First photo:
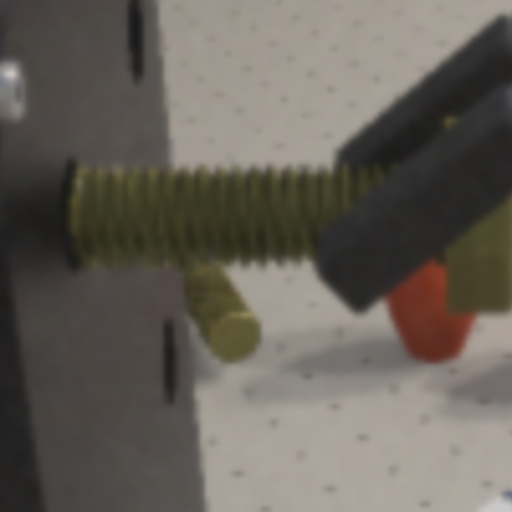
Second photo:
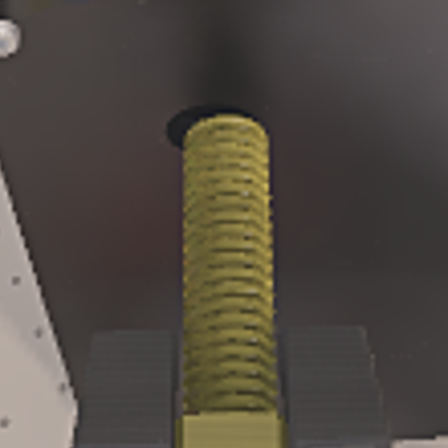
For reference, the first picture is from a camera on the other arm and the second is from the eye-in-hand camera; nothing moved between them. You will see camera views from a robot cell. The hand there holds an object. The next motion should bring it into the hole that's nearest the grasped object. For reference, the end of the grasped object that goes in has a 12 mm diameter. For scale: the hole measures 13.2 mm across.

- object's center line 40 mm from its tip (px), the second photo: (230, 440)
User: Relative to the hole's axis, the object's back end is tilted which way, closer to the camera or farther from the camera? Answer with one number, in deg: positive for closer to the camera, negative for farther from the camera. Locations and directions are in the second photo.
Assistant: -1
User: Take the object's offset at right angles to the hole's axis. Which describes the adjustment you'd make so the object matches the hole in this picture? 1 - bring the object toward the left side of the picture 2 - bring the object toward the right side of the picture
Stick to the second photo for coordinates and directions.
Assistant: 1
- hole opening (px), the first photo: (73, 215)
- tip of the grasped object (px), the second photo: (226, 136)
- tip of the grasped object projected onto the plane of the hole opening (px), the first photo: (77, 218)
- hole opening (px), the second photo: (211, 130)
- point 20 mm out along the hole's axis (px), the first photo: (253, 210)
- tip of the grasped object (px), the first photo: (79, 218)
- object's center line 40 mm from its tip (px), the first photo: (440, 215)
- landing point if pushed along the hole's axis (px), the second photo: (226, 134)
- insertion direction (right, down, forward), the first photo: [-1.00, 0.02, 0.06]
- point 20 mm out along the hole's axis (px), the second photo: (214, 267)
